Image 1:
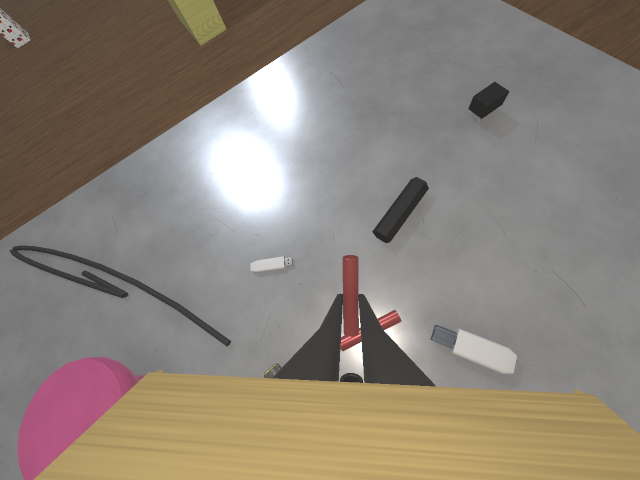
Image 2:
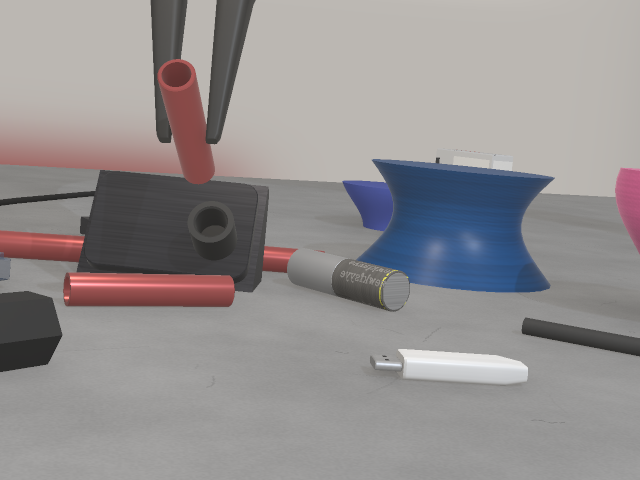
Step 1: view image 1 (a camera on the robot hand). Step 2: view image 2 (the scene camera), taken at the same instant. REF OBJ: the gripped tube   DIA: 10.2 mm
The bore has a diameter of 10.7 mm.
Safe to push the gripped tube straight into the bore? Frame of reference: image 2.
Yes. It's lined up and straight, so push it straight in.
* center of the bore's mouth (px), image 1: [351, 380]
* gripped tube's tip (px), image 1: [351, 332]
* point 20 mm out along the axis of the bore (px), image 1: [351, 354]
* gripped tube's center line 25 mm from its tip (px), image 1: [350, 297]
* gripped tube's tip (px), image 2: [198, 169]
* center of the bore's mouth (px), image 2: [210, 221]
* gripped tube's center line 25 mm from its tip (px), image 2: [188, 127]
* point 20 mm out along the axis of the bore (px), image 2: [204, 194]
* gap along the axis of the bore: 36.4 mm
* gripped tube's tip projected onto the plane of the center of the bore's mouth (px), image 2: [210, 221]
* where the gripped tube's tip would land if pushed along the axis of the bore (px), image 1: [351, 380]
